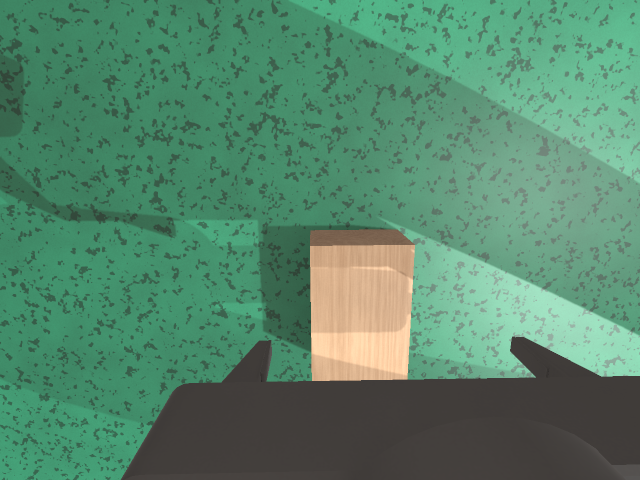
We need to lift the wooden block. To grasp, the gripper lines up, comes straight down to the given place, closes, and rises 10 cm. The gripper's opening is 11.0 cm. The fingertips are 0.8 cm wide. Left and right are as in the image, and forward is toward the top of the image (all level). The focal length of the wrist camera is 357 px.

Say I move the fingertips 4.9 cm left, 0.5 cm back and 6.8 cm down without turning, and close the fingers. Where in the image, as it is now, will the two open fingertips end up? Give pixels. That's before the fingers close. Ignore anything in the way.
(207, 299) and (378, 297)

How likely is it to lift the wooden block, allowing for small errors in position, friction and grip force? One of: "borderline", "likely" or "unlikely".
unlikely
